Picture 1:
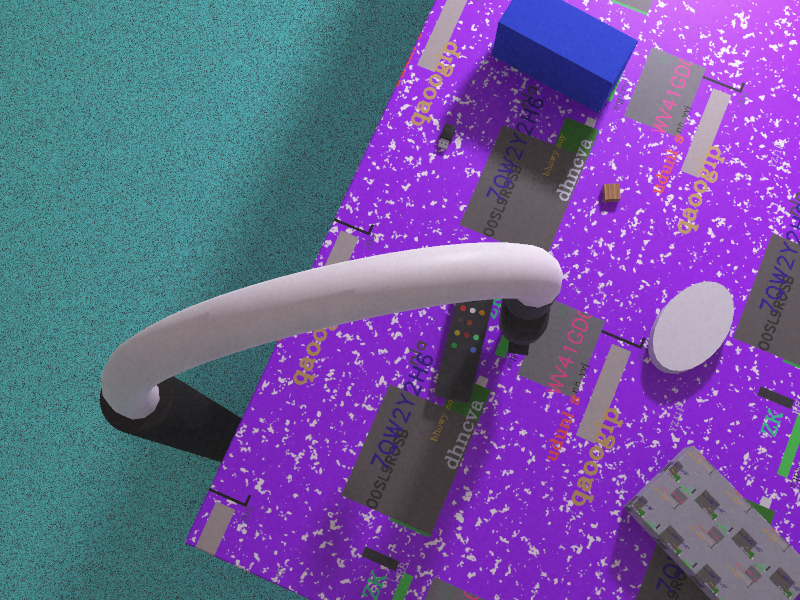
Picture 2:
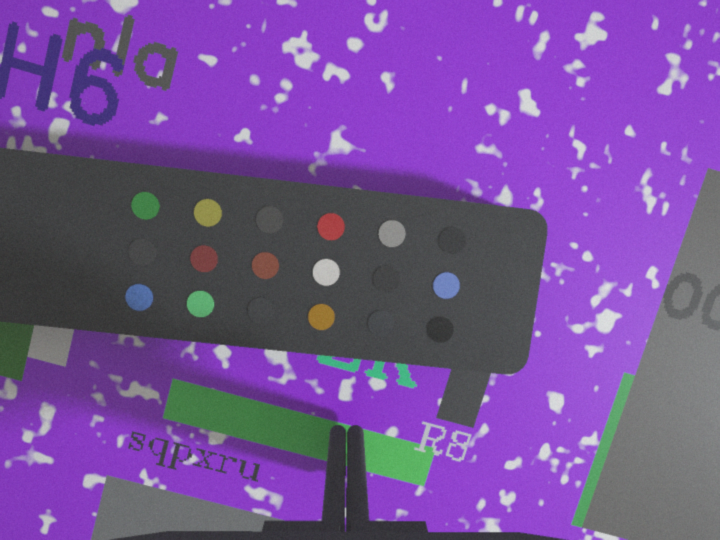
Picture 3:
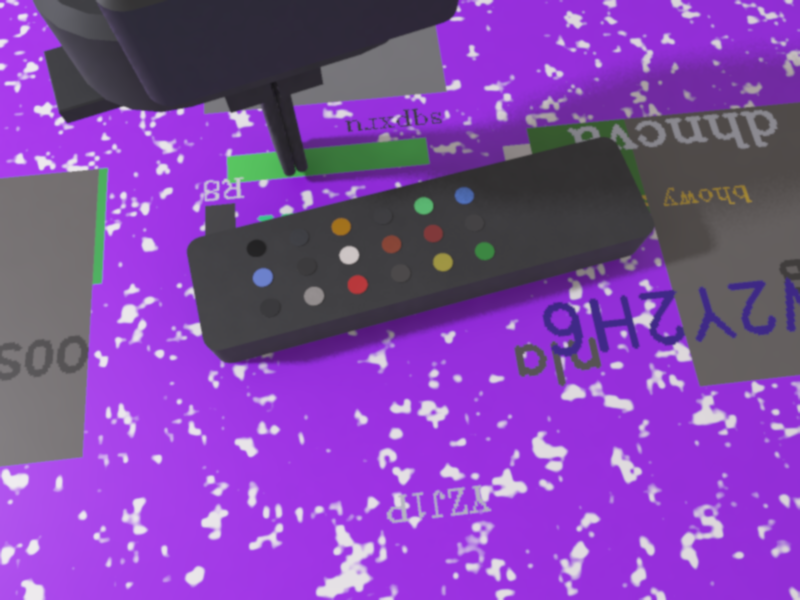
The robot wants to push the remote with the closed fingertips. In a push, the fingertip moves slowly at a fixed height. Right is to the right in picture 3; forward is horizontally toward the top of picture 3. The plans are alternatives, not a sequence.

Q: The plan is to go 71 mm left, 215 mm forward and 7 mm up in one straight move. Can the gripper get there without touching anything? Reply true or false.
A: false

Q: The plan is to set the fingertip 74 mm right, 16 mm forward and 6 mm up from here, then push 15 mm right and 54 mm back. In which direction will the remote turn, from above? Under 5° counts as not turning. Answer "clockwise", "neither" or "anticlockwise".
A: clockwise

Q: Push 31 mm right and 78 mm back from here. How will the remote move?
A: It slides, and turns counterclockwise by about 35° (seen from above).

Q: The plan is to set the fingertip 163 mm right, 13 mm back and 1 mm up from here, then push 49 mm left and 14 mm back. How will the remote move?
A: It slides along with almost no turn.

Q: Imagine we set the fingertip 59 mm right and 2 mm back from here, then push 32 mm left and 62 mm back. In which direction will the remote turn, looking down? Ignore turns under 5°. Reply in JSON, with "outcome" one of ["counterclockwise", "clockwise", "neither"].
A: {"outcome": "counterclockwise"}

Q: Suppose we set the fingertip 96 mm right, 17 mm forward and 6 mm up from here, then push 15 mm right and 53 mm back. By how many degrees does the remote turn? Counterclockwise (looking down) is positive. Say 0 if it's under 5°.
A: -23

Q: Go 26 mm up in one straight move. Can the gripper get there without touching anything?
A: Yes

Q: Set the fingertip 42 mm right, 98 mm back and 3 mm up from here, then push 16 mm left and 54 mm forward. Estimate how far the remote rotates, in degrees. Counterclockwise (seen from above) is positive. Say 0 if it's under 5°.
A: -24

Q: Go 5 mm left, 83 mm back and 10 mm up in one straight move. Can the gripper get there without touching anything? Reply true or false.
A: false

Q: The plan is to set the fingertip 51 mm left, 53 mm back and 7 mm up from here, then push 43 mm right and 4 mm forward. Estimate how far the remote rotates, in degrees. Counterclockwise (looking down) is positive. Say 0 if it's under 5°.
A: 0
